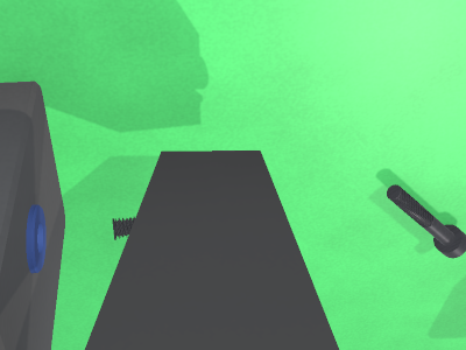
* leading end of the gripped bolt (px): [113, 229]
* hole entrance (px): [40, 238]
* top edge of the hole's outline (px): [40, 222]
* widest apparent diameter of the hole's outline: 32 px
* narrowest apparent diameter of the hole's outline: 6 px
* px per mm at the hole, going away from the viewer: 1.1
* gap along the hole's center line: 13 mm
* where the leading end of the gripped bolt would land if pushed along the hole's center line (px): [41, 233]
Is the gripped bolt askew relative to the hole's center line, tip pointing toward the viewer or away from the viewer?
toward
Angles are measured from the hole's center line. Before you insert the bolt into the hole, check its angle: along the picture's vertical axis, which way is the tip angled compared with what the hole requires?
Down
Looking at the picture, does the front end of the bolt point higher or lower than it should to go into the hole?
lower
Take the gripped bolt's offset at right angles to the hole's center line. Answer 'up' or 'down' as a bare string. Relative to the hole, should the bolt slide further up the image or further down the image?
down
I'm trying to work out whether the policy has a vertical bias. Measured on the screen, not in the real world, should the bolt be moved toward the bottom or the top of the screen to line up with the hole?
Bottom
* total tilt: 7°
